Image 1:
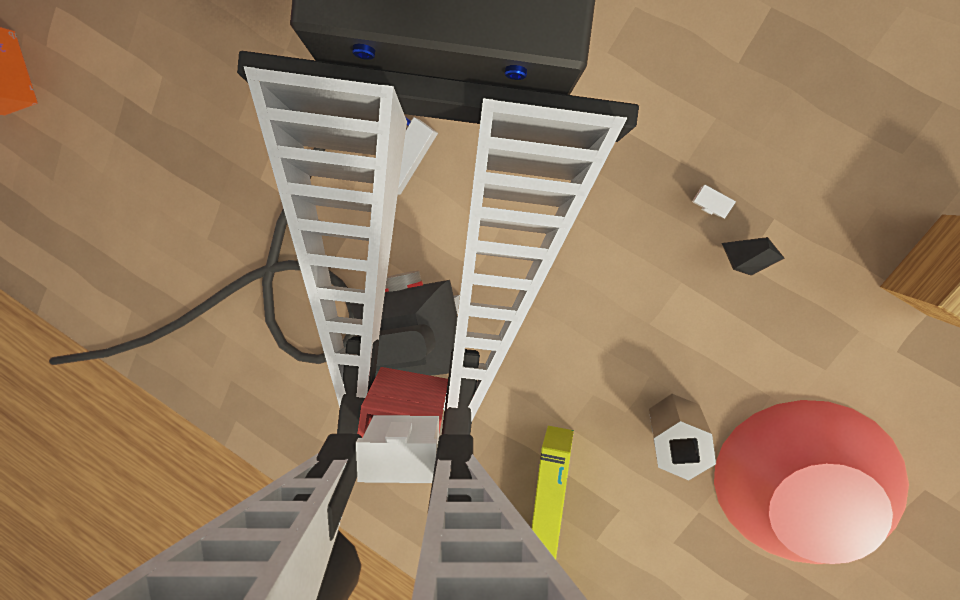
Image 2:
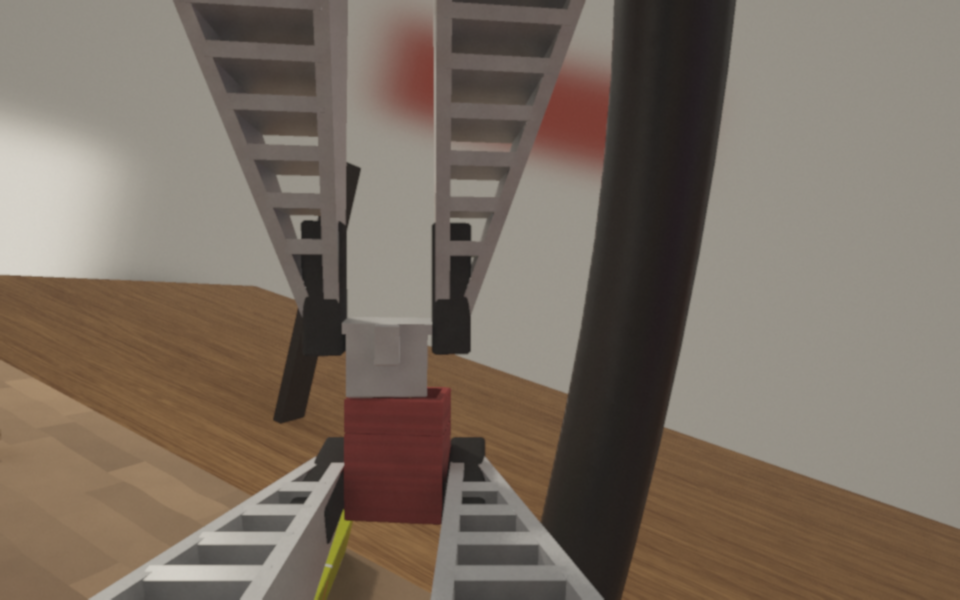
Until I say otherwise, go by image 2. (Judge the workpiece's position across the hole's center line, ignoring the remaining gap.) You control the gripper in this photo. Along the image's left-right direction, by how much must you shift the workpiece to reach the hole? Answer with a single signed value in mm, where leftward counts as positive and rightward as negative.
-2.4 mm
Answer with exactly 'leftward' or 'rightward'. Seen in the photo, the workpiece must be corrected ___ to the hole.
rightward
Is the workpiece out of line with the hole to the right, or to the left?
left
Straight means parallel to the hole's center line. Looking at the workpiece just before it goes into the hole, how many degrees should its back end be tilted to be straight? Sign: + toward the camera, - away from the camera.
-3°
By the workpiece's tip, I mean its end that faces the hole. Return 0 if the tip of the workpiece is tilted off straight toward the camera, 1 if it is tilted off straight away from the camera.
1
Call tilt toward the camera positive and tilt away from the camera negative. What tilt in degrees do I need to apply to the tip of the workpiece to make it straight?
+3°
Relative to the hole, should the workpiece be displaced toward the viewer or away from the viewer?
Away from the viewer
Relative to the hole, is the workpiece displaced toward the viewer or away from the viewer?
Toward the viewer
